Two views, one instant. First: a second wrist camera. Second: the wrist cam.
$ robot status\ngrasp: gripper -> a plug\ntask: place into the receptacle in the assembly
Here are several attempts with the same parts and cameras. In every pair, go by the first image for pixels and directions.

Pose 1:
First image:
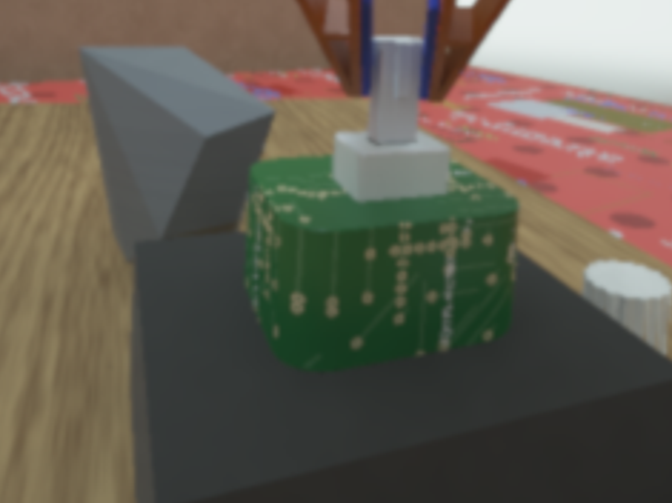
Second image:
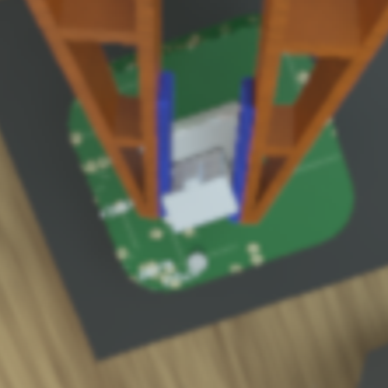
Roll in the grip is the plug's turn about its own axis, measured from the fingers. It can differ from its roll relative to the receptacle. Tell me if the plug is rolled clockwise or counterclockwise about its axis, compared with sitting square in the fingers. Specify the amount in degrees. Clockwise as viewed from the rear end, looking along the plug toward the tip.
23.0 degrees counterclockwise

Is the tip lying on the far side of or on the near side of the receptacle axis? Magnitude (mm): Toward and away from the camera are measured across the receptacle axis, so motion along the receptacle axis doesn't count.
0.0 mm

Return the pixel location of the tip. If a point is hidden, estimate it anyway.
[391, 139]

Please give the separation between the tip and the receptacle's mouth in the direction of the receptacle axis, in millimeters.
0.2

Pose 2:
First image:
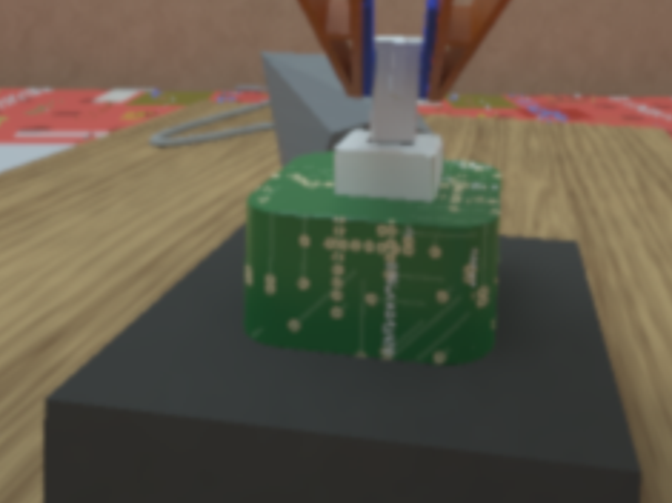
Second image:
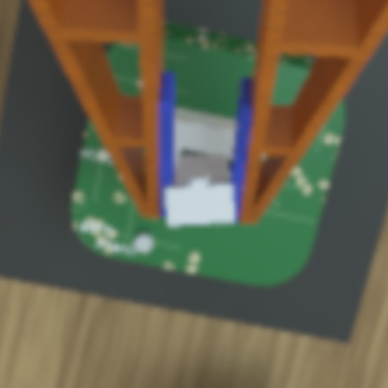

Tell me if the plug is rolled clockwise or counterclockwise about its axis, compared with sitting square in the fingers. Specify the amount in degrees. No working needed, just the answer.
7.1 degrees counterclockwise

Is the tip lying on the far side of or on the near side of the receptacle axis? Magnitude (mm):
0.1 mm to the near side

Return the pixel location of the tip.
[392, 139]

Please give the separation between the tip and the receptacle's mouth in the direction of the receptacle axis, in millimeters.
0.3

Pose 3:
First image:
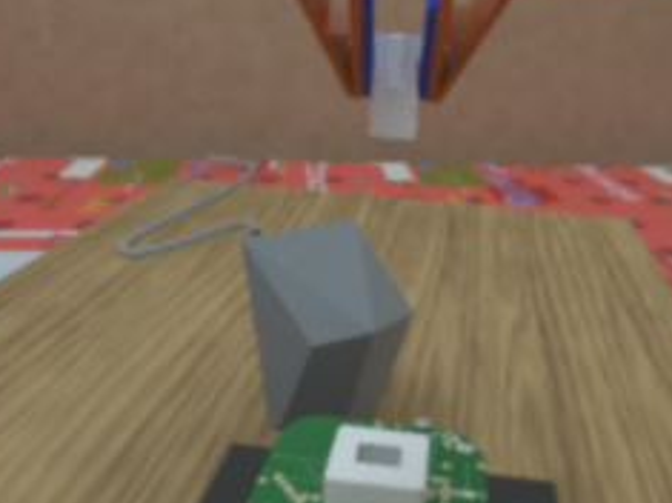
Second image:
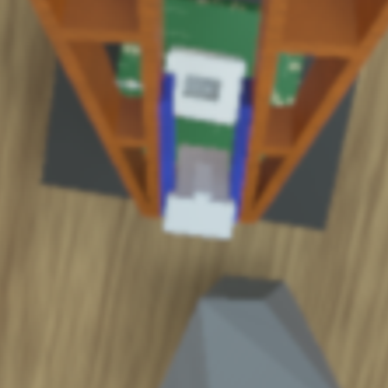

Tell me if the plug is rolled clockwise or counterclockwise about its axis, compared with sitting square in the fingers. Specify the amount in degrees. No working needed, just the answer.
3.8 degrees clockwise

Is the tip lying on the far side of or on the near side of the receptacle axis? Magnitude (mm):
0.3 mm to the far side

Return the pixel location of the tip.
[392, 137]

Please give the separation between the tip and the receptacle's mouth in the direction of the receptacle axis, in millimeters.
66.1
